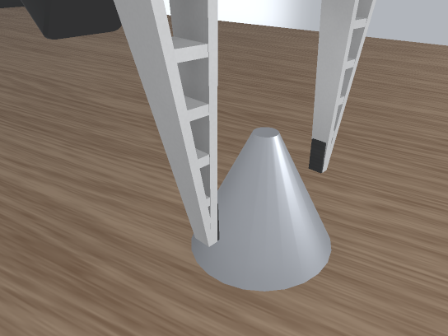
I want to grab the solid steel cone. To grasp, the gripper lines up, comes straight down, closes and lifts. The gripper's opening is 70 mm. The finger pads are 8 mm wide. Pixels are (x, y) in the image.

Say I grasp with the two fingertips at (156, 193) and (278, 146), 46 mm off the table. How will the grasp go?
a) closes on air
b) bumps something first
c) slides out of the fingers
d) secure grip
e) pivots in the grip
c
